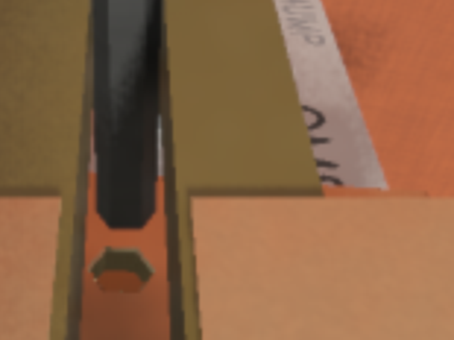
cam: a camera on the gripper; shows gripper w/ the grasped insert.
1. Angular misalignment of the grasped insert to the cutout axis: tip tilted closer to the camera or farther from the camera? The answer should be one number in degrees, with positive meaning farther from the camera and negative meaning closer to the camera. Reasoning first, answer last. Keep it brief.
Tip at (126, 211)
30 mm back along its center line: (127, 16)
If it were straight, that would be at (145, 13)
The difference has a component of 4.2 px closer to the camera
At about 4.38 px/mm, that's 4.2 / 4.38 = 1.0 mm
Its back end leans asin(1.0 / 30) = 2° that way, so its tip points farther from the camera
Final answer: 2
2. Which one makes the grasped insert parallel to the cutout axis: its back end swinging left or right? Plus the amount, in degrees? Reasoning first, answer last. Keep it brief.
Tip at (126, 211)
30 mm back along its center line: (127, 16)
If it were straight, that would be at (145, 13)
The difference has a component of 17.7 px left
At about 8.71 px/mm, that's 17.7 / 8.71 = 2.0 mm
Its back end leans asin(2.0 / 30) = 4° that way, so its tip points right
Final answer: right, 4°
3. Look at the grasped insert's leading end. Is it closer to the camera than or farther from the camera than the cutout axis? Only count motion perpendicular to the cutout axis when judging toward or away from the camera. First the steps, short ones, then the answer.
Tip at (126, 211), cutout at (121, 269)
Gap along the axis ≈ 6.9 mm
Pushed straight in, it lands at (122, 250)
Its miss has a component of 18.7 px farther from the camera
Scale that way ≈ 5.5 px/mm
Offset = 18.7 / 5.5 = 3.4 mm
Final answer: farther
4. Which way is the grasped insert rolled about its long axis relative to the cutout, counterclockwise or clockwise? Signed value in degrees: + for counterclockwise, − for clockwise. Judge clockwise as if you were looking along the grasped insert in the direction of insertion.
0
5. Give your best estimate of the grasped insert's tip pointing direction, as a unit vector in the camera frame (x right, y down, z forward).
[-0.01, 0.86, 0.51]
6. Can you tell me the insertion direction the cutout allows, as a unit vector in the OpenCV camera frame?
[-0.08, 0.87, 0.49]
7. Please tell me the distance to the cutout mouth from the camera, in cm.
12.8 cm
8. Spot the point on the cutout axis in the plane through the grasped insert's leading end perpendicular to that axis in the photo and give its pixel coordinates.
(125, 229)
